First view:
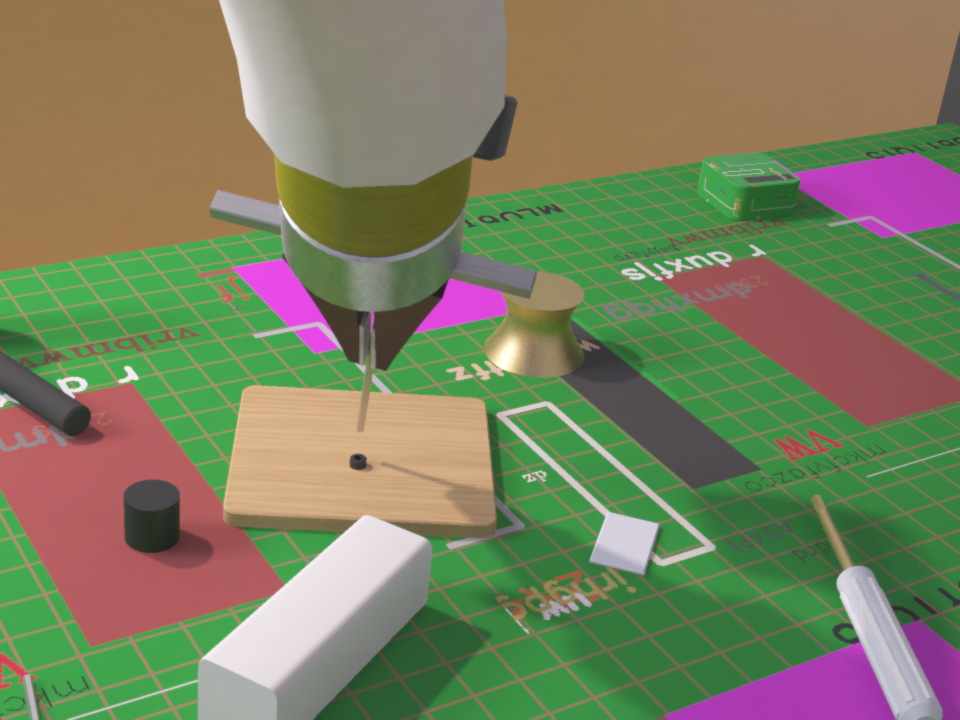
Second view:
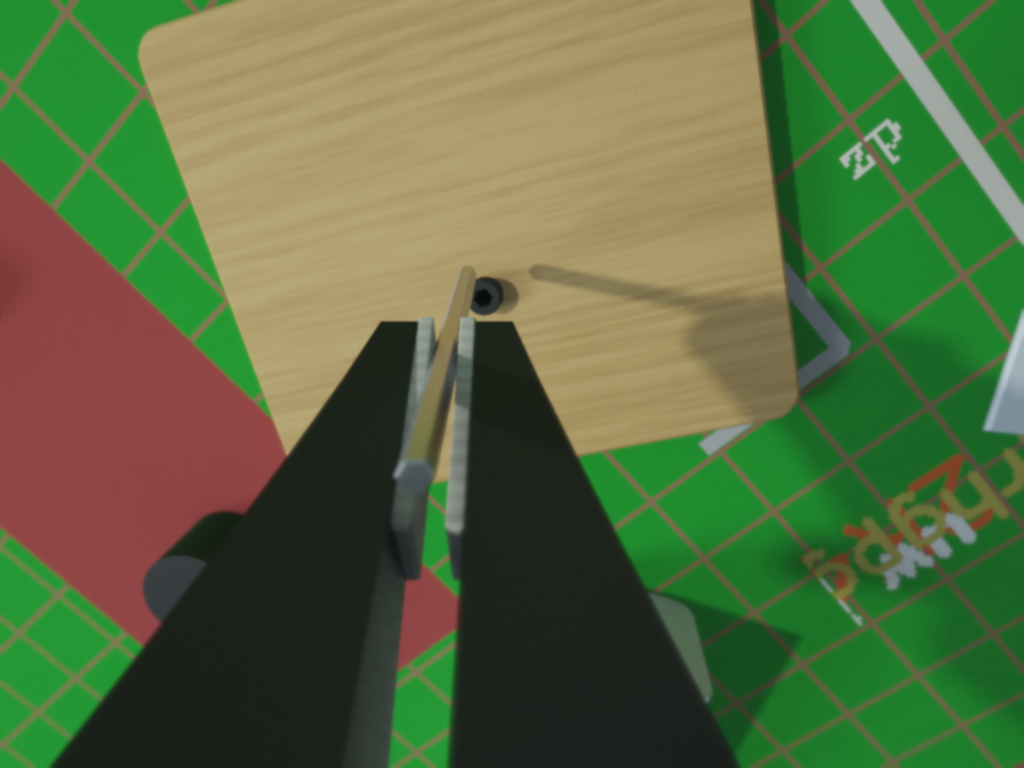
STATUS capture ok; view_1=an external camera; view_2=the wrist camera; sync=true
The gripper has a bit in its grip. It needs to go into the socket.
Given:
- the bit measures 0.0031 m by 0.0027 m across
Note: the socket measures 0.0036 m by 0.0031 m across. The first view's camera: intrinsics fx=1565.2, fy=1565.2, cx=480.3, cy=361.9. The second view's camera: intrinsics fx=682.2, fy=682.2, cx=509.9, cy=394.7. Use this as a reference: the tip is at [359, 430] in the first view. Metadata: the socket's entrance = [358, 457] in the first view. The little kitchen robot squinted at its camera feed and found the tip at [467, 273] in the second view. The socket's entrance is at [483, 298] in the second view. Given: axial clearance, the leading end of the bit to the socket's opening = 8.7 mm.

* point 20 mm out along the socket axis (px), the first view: [361, 413]
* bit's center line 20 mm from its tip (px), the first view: [366, 389]
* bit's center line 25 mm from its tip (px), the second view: [456, 316]
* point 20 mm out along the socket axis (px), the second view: [466, 323]
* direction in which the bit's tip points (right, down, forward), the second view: [0.00, -0.39, 0.92]
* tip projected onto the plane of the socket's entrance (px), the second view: [474, 265]
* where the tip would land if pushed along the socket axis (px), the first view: [358, 449]

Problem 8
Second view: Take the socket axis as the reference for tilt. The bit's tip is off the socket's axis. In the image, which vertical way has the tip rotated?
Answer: Up

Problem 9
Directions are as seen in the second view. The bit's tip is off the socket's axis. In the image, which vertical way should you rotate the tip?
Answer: Down

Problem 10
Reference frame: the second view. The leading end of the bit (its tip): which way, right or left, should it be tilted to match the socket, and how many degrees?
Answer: Right, 5°

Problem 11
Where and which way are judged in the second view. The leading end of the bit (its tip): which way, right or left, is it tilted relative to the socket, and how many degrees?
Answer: Left, 5°

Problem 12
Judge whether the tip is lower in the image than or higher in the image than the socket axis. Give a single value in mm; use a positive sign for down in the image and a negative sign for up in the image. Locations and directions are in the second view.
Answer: -5.8

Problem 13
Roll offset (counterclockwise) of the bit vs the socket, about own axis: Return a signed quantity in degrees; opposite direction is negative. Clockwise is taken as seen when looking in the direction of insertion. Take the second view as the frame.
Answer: -14

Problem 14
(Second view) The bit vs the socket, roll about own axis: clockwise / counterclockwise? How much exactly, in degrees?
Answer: 14° clockwise
